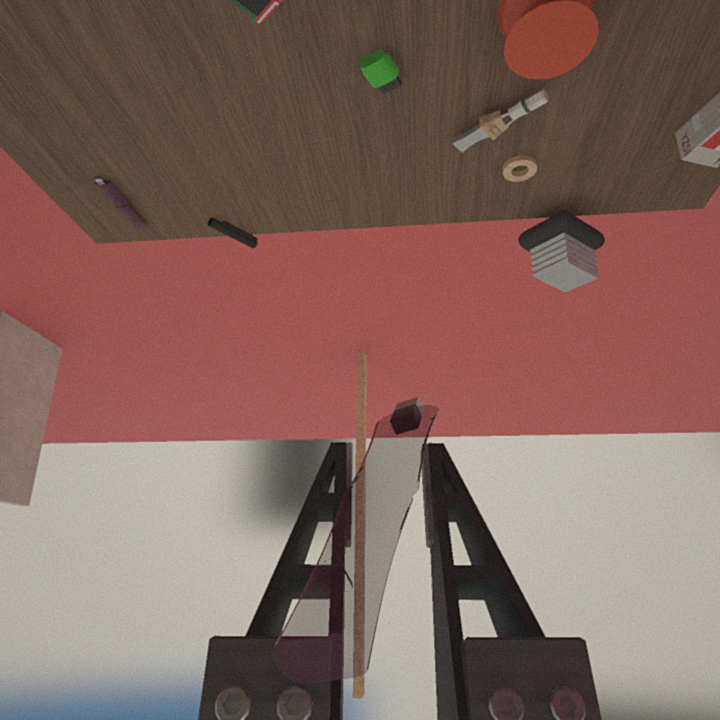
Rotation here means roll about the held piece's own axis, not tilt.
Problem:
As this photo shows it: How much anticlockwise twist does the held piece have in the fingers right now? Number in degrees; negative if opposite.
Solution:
26
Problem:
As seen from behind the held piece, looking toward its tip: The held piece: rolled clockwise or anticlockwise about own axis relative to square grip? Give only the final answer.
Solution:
Anticlockwise
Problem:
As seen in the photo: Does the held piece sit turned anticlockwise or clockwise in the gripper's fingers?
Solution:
Anticlockwise
